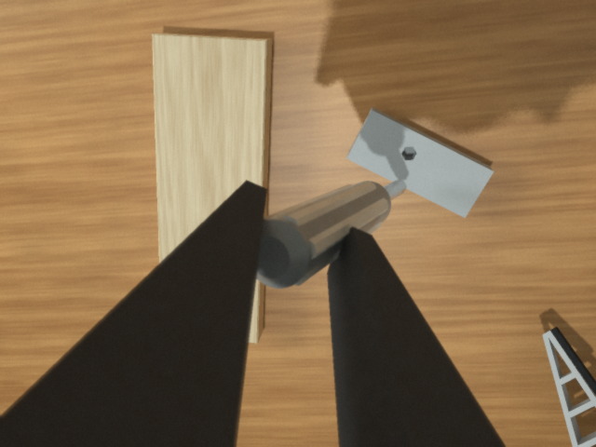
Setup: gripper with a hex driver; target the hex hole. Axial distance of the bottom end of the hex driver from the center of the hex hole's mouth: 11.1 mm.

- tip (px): (400, 186)
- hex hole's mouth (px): (409, 153)
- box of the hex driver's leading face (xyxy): [393, 180, 407, 192]
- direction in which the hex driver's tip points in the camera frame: [0.38, -0.18, 0.91]
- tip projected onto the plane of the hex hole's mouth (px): (399, 179)
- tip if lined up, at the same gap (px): (410, 159)
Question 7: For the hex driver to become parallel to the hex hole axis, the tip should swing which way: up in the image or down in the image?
up
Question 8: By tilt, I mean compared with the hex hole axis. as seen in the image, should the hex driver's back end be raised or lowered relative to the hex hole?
it should be lowered.
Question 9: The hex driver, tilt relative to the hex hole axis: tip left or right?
right
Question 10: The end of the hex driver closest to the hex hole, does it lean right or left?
It leans right.
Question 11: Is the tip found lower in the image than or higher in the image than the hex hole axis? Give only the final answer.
lower
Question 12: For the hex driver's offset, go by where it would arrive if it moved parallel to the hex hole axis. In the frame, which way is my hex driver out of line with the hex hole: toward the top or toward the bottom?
bottom
